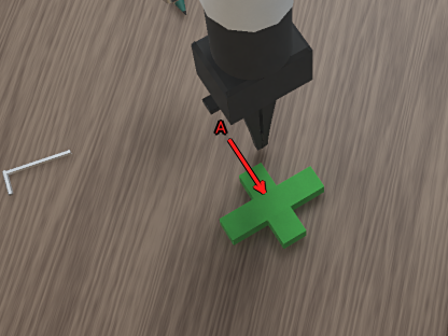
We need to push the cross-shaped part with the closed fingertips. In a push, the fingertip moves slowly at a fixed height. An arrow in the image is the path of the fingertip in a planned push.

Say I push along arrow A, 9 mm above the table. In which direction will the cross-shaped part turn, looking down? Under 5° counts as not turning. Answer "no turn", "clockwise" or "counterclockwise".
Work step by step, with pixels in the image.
The push goes from [229, 140] to [263, 191].
In the image, it goes mostly down.
The center of mass is at [272, 205].
The push's line passes through the center of mass.
Pushing down, through the center of mass, slides it with almost no turn.
Answer: no turn
